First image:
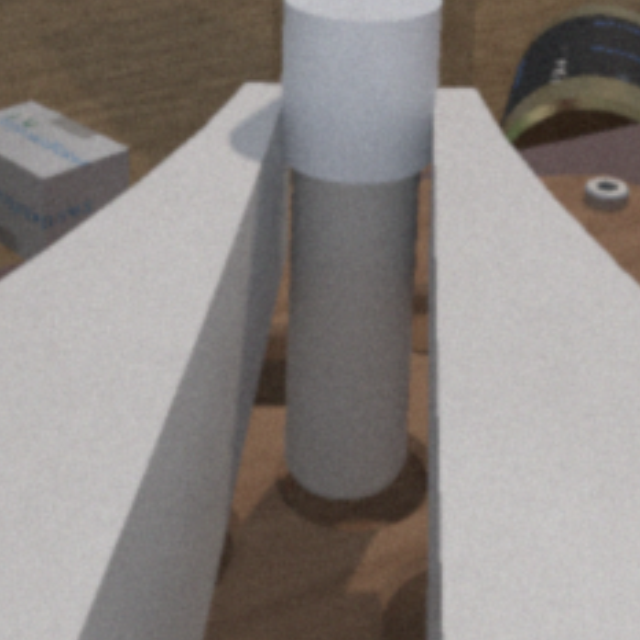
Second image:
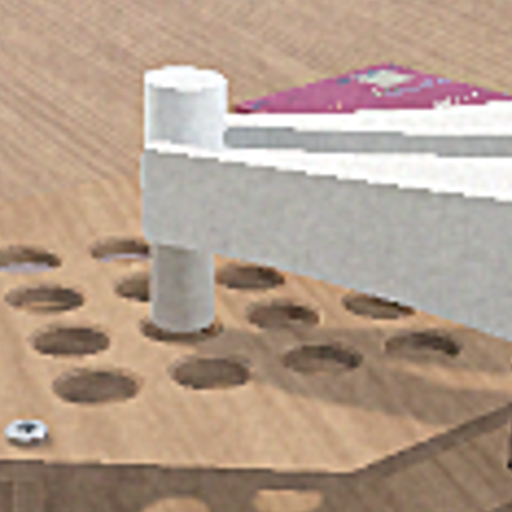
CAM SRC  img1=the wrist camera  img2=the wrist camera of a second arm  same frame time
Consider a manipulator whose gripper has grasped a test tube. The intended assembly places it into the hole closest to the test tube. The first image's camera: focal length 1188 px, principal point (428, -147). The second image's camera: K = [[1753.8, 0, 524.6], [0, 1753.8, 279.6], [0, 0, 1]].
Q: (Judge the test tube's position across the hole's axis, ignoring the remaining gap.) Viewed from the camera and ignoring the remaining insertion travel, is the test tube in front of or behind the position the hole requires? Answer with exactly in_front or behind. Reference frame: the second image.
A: in_front
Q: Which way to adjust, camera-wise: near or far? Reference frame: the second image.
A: Far.
